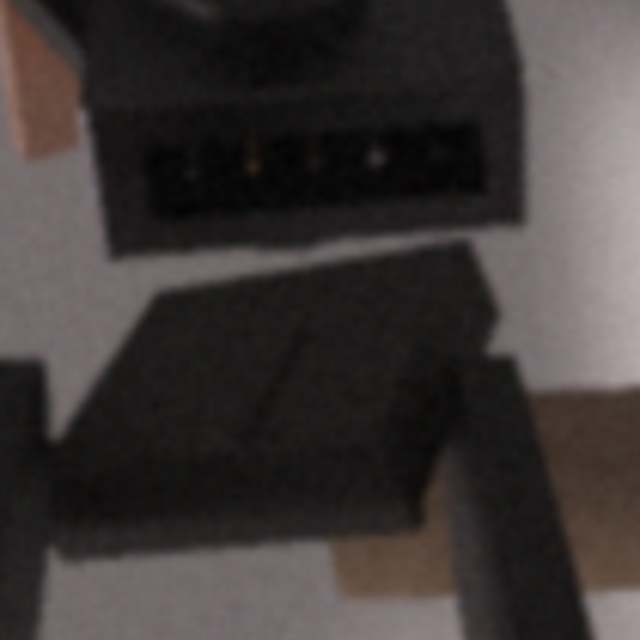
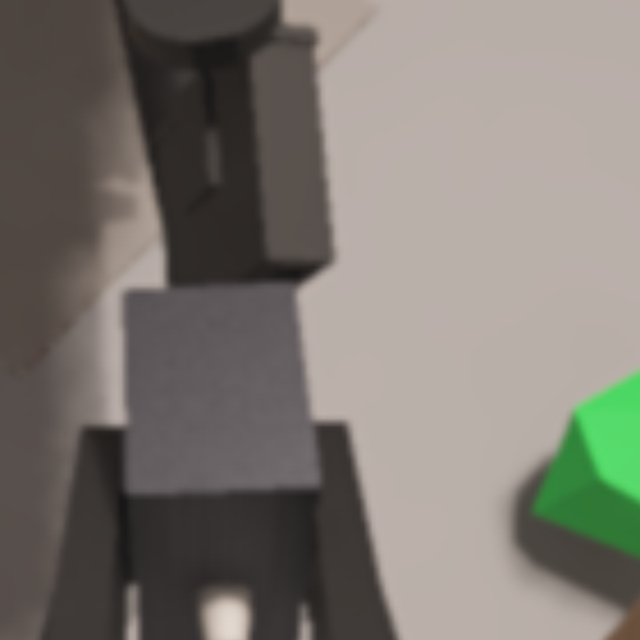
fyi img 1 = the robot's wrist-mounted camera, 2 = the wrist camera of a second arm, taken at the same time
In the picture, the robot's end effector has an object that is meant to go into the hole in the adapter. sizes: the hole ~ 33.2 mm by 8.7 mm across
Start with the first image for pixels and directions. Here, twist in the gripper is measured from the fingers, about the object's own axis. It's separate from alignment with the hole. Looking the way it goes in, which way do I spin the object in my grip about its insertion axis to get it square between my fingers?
Clockwise
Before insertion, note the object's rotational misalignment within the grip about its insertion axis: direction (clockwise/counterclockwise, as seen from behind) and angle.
Counterclockwise, 24°
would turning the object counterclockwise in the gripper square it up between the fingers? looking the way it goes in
no
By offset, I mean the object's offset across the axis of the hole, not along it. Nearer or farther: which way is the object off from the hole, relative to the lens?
Farther
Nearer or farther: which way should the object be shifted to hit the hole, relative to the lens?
Nearer
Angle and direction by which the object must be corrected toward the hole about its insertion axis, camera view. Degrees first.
19° clockwise
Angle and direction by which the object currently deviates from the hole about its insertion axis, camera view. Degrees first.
19° counterclockwise
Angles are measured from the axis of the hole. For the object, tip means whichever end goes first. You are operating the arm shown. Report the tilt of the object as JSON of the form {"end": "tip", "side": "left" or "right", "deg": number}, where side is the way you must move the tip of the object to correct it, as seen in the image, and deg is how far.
{"end": "tip", "side": "left", "deg": 21}
